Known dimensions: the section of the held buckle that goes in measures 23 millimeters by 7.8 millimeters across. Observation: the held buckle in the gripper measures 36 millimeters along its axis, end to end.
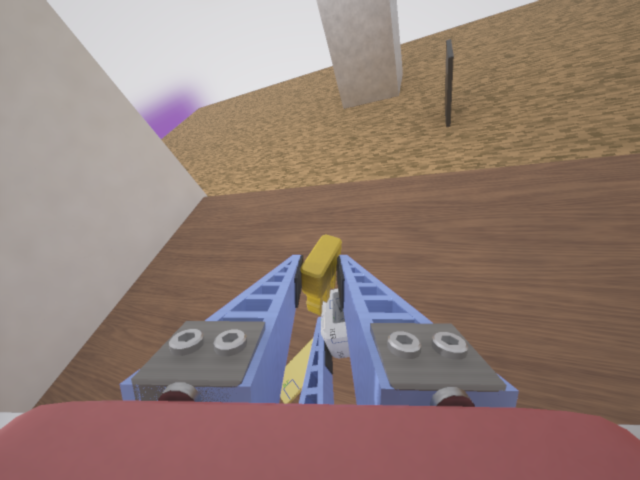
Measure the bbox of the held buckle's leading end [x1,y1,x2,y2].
[307, 281, 335, 315]

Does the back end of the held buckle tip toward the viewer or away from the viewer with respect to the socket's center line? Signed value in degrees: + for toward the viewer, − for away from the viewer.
15

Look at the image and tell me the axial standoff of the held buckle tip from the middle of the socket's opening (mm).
14.1

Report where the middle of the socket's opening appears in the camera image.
(339, 306)

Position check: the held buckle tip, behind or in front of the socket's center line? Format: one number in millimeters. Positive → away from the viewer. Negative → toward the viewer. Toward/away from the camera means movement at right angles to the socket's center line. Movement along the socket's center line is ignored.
-2.7

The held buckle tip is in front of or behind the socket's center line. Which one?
In front

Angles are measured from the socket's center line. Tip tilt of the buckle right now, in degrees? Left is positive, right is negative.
+14°

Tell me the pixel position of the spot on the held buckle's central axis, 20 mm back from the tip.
(322, 274)

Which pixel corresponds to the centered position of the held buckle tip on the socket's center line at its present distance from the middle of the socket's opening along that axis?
(332, 289)

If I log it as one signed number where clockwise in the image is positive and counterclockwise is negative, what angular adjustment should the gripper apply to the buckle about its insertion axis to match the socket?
-24°

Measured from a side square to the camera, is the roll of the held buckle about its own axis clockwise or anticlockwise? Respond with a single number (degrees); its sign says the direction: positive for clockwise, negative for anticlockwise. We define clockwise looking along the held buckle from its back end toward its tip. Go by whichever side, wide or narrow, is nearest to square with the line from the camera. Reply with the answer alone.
24

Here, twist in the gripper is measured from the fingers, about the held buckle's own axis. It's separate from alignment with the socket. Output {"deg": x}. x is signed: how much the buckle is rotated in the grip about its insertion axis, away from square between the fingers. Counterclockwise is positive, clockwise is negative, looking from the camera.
{"deg": -24}

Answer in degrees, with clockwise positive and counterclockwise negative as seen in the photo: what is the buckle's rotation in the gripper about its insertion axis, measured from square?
+24°

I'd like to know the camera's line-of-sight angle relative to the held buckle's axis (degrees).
34

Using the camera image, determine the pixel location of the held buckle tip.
(322, 297)

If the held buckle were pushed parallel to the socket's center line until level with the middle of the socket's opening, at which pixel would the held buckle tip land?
(329, 314)

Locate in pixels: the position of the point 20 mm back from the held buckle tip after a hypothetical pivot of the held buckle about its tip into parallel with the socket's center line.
(310, 271)

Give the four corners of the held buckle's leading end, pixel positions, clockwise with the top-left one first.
(323, 281), (335, 286), (320, 315), (307, 310)

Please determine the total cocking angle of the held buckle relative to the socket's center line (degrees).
21
